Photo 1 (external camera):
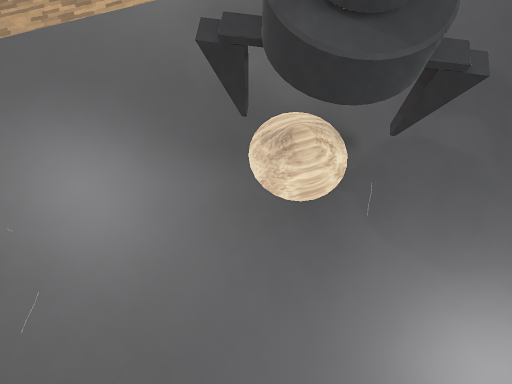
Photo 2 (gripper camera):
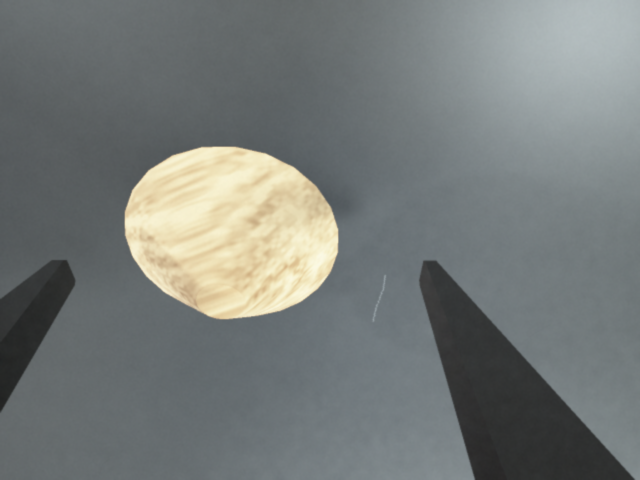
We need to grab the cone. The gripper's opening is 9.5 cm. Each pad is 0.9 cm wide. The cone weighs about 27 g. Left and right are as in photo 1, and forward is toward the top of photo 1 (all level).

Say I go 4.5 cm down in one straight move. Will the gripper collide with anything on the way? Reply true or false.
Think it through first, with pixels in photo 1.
Path of the gripper's tip: (318, 121) to (308, 151)
Height above the table: 2.8 cm to -1.7 cm
After 2.8 cm, a finger hits the table at (376, 154).
Answer: true
